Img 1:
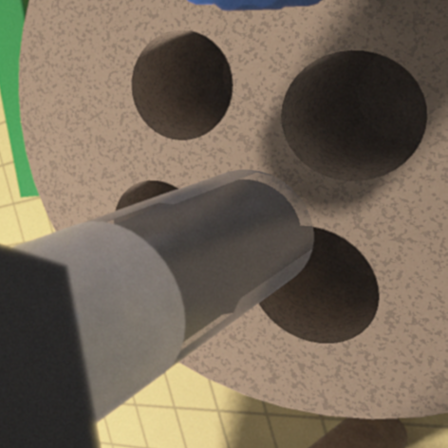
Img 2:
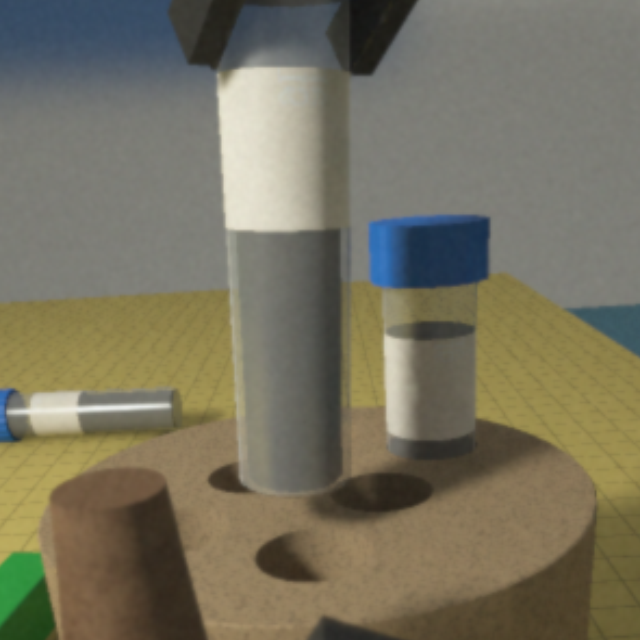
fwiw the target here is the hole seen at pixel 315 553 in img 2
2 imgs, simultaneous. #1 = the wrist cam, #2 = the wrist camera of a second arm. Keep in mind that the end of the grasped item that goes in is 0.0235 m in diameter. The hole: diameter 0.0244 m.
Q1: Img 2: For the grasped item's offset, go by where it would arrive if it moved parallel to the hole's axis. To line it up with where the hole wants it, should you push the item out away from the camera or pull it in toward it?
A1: Pull in
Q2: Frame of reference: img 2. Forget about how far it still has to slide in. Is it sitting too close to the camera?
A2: No
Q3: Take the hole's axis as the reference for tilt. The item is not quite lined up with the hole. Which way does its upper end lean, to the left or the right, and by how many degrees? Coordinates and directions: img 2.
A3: To the right, 3°
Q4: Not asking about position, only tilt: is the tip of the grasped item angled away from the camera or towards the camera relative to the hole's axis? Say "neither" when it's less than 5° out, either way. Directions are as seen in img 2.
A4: neither
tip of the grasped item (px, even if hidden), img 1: (250, 228)
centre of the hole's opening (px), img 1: (310, 284)
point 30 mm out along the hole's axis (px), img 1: (244, 335)
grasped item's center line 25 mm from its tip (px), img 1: (191, 258)
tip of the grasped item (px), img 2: (295, 480)
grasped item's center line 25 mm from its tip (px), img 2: (292, 364)
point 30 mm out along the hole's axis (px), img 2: (304, 410)
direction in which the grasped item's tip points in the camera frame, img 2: [0.01, 0.93, 0.38]
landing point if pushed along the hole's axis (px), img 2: (299, 524)
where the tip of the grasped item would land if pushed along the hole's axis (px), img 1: (272, 216)
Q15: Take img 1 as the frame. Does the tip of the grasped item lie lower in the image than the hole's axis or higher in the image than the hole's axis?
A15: higher
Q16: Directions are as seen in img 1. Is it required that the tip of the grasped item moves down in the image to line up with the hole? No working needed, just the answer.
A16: yes
